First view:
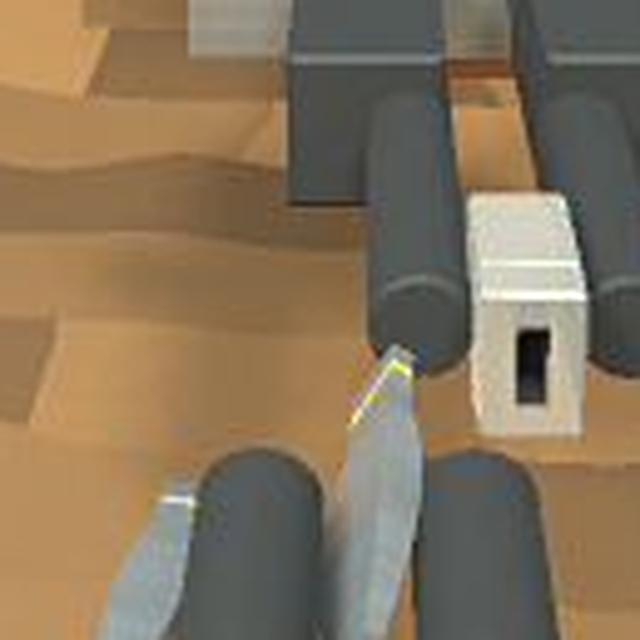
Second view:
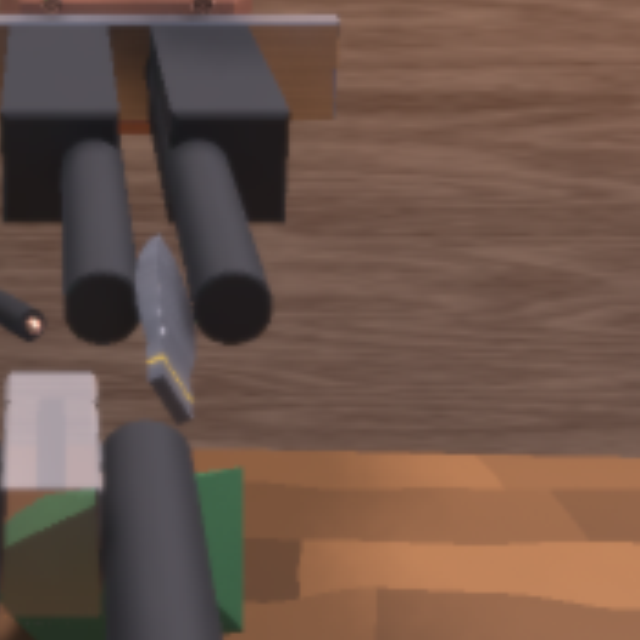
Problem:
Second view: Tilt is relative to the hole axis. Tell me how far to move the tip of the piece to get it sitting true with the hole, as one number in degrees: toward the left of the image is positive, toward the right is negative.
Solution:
-3°
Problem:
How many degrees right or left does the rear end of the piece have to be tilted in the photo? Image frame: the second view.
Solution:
3° left.
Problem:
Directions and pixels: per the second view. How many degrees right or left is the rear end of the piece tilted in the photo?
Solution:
3° right.
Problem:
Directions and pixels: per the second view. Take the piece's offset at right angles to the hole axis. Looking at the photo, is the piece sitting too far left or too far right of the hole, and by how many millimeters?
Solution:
Too far right, 15.6 mm
